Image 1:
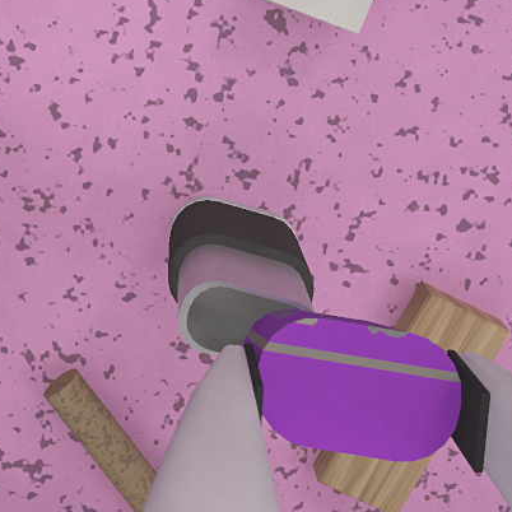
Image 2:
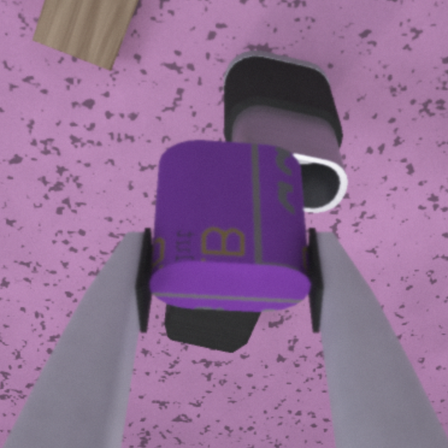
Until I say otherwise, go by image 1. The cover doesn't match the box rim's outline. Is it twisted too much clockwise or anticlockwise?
anticlockwise

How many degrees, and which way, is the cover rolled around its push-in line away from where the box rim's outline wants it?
7° counterclockwise.

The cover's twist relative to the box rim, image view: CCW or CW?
CCW

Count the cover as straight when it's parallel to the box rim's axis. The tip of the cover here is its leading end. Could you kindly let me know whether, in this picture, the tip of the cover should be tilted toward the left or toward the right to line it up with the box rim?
The tip should be tilted toward the right.

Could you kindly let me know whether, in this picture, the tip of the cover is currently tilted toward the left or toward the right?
The tip is tilted toward the left.

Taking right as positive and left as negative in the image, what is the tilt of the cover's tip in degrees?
-6°

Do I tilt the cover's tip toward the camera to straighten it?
Yes.

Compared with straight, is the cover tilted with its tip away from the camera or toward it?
It's tilted with its tip away from the camera.

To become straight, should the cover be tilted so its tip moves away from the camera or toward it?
It should be tilted so its tip moves toward the camera.

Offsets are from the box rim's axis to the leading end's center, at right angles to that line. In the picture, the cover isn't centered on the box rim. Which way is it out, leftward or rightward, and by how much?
Rightward, 11 mm

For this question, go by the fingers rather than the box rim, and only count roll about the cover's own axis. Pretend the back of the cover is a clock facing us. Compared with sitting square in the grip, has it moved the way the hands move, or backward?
It has moved the way the hands move, 7°.

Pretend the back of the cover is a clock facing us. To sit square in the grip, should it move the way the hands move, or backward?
It should move backward, 7°.

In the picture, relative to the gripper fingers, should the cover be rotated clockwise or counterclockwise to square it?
It should be rotated counterclockwise.

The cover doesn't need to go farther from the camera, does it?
No, it doesn't.

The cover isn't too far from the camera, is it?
Yes, it is.

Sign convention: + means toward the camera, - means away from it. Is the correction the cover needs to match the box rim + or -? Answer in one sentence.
The correction is +.
